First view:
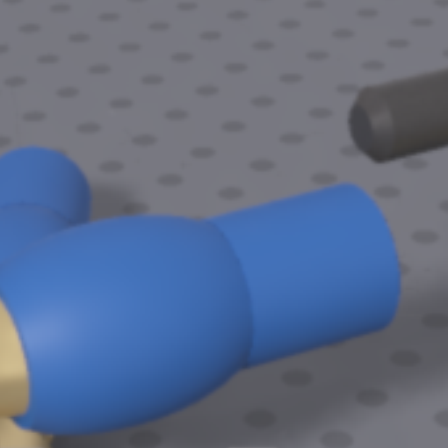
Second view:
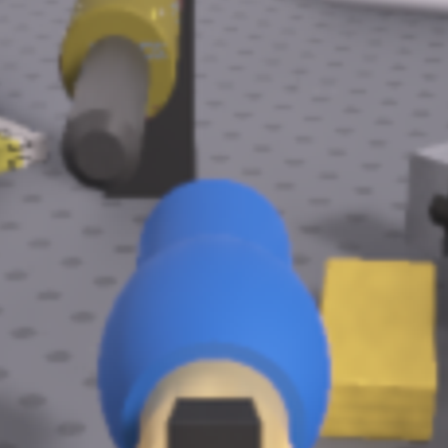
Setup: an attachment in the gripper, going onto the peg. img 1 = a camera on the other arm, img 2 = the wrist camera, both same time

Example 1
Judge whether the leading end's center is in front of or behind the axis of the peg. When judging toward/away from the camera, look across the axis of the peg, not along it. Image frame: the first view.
in front

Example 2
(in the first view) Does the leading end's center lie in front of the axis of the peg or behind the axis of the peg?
in front

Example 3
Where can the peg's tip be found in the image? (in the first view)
(360, 128)

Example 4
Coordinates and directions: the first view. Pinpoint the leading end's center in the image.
(361, 257)

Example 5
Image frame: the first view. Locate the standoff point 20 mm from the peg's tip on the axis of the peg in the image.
(225, 161)

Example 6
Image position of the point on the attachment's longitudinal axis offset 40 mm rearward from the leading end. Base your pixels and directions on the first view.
(75, 335)

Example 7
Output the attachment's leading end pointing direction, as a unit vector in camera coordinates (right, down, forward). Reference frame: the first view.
[0.91, -0.28, 0.32]

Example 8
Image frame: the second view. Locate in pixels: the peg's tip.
(99, 155)

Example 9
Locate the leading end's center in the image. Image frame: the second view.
(214, 254)

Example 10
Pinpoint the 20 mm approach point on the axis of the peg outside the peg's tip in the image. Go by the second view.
(89, 207)

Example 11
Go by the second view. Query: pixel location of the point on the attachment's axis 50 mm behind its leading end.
(214, 432)

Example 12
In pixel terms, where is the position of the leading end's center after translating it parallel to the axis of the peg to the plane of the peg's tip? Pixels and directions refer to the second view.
(214, 232)

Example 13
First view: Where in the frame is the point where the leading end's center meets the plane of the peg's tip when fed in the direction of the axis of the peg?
(415, 242)

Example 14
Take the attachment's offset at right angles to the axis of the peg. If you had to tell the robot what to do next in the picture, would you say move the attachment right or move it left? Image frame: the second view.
I'd say move it left.
